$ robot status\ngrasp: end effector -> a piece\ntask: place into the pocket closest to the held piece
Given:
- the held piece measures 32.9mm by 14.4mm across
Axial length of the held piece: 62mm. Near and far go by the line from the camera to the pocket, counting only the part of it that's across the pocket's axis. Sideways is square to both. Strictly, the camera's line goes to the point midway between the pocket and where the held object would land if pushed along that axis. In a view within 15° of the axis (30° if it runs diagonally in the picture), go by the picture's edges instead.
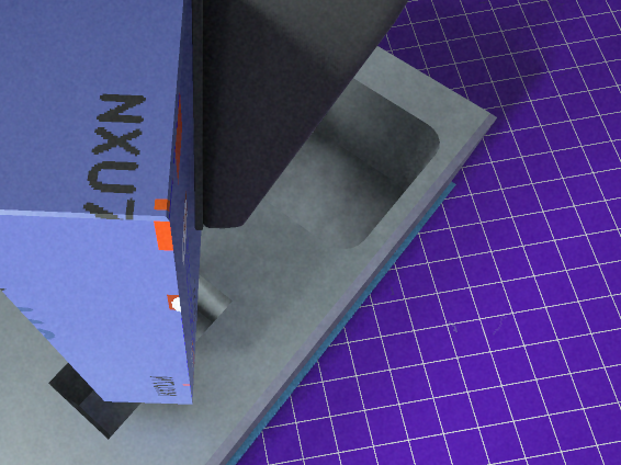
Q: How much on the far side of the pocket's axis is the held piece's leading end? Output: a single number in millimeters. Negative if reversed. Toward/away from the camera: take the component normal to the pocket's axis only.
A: 2
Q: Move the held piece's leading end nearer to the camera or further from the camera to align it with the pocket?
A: nearer
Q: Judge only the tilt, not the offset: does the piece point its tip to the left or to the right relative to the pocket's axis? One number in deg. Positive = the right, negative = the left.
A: -1
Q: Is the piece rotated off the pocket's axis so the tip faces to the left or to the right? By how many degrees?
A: 1° left
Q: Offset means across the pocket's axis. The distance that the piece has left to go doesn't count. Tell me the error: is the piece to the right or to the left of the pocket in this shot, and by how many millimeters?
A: To the right, 4 millimeters
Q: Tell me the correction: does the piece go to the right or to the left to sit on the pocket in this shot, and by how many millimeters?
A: To the left, 4 millimeters
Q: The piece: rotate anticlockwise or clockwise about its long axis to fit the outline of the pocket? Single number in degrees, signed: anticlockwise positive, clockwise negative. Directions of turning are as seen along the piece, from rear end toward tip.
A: -38
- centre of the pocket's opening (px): (143, 340)
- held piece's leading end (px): (156, 309)
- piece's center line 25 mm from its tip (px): (141, 246)
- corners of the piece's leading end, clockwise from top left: (124, 226), (201, 229), (192, 404), (104, 401)
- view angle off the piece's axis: 20°
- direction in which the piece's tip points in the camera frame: [-0.04, 0.39, 0.92]
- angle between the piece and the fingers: 27°
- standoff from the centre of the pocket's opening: 7 mm
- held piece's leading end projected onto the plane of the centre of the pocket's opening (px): (160, 322)
